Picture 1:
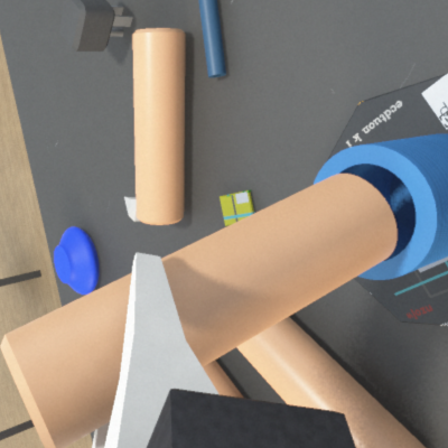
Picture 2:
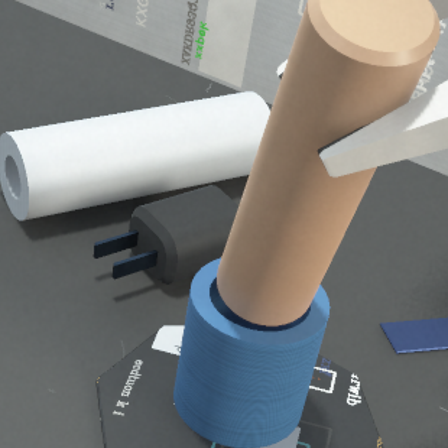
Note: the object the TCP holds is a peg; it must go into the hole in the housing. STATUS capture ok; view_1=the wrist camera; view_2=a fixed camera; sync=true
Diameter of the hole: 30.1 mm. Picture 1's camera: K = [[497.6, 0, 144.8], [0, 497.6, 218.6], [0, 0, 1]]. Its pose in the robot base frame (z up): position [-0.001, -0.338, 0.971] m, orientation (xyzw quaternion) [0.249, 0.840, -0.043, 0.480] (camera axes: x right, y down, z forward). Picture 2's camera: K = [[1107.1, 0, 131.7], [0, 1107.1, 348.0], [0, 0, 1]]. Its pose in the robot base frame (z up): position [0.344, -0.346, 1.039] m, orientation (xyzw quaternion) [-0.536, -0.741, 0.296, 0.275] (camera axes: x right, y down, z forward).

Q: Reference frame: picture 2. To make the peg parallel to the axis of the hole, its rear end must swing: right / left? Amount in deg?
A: left, 6 degrees
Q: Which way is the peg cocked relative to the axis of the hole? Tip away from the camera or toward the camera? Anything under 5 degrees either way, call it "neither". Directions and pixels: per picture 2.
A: away
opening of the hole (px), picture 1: (366, 213)
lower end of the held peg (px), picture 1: (359, 216)
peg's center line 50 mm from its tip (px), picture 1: (223, 288)
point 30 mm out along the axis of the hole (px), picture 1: (300, 231)
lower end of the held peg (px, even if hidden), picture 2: (263, 287)
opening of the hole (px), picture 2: (260, 297)
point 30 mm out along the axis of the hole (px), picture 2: (278, 214)
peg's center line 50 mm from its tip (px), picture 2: (307, 179)
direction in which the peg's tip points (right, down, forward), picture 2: [-0.12, 0.50, 0.86]
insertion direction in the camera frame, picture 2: [-0.09, 0.73, 0.67]
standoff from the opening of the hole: 3.8 mm
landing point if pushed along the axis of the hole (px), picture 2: (261, 297)
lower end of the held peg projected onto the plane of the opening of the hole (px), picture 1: (367, 214)
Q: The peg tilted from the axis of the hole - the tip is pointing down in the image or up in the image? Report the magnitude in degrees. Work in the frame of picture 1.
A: up, 10 degrees
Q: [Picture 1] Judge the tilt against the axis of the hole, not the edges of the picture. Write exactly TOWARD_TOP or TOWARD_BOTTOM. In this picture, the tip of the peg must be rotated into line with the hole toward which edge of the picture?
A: TOWARD_BOTTOM
